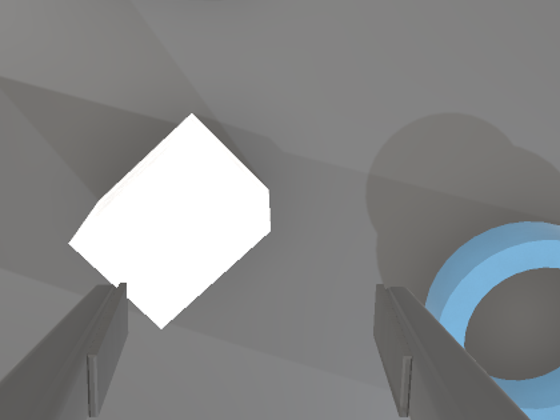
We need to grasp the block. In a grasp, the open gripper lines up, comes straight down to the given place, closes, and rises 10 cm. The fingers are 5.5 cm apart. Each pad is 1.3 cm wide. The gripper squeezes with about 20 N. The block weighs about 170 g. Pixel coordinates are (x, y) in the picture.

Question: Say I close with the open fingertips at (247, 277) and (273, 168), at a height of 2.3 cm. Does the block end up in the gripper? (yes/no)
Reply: no
